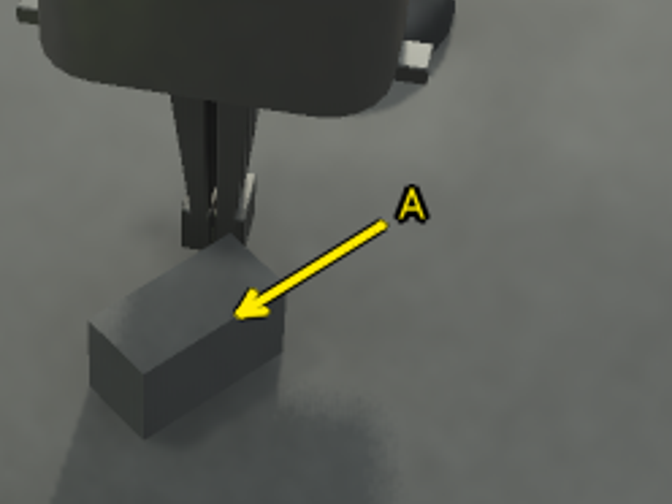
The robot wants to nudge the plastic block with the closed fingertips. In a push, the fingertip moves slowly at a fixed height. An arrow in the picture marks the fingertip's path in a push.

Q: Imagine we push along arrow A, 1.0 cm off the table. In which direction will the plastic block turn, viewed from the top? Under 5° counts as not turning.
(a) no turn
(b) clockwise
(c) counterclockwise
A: a
